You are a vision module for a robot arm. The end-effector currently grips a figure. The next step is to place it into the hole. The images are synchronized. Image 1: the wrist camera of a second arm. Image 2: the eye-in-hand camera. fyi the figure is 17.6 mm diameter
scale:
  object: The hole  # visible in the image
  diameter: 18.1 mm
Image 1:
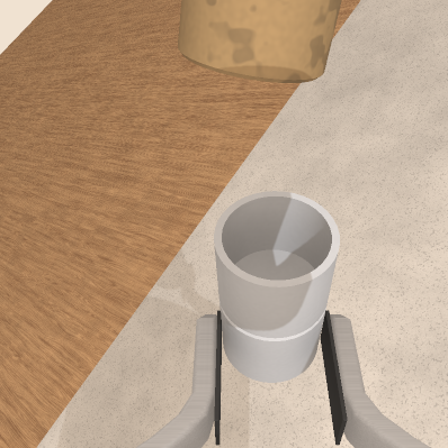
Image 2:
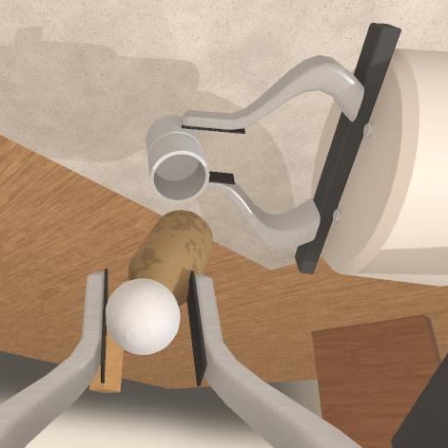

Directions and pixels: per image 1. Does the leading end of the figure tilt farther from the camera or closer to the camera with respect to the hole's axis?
closer

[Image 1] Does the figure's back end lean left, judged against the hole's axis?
no

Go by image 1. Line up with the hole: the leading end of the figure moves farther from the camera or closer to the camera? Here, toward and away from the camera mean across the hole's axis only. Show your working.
Image 1: leading end at (250, 61), hole at (276, 235)
Image 2: leading end at (182, 237), hole at (179, 177)
Let g be the gap along the axis, d the offset away from image 1's camera, and s the offset to the right in image 1
s ≈ -4.2 mm
In image 1 it looks 20.6 mm out along the axis: 0.65 g + 0.76 d + 0.03 s = 20.6
In image 2 it looks -2.9 mm across the axis (right is positive): -0.93 d + 0.36 s = -2.9
Solving: g = 30.1 mm, d = 1.5 mm
Answer: closer
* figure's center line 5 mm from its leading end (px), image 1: (258, 16)
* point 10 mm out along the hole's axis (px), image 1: (279, 192)
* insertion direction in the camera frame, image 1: [0.03, 0.60, 0.80]
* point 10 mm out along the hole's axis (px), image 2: (182, 192)
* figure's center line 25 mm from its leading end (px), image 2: (163, 275)
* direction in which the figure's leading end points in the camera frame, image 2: [0.34, -0.36, 0.87]
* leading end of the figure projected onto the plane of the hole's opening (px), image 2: (173, 188)
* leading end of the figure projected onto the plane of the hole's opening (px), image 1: (250, 228)

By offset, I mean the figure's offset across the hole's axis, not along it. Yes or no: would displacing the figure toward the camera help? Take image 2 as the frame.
Yes

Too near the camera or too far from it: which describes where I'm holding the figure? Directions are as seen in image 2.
Too far from it.
